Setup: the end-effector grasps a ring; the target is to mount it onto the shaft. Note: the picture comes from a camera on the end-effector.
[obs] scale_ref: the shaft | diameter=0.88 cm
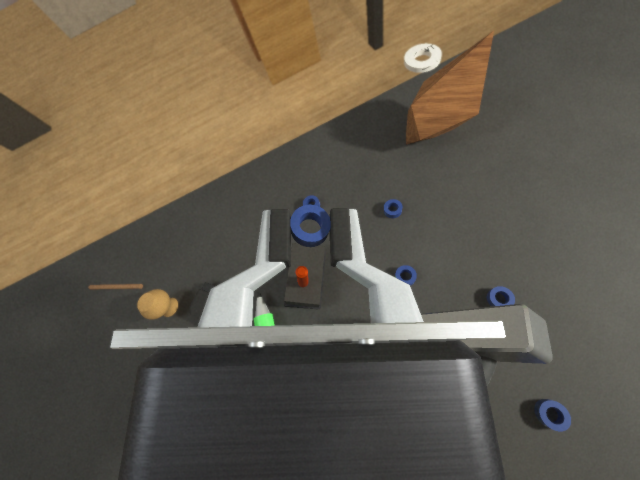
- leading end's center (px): (309, 229)
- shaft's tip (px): (301, 271)
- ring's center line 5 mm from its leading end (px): (310, 224)
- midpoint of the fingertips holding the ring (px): (310, 214)
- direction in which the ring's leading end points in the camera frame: [-0.09, 0.36, 0.93]
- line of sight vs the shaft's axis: 15 deg

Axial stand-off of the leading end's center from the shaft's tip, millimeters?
Can't tell exactly from nearly end-on: about 71 to 92 mm. A look from the side would settle it.
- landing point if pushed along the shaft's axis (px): (310, 273)
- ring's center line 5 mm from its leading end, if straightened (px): (309, 224)

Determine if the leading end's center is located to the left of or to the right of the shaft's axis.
right

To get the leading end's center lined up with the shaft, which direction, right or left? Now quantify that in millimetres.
left, 6.3 mm

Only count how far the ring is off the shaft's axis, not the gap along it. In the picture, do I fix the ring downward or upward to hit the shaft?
Fix it upward in the picture.

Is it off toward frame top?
No
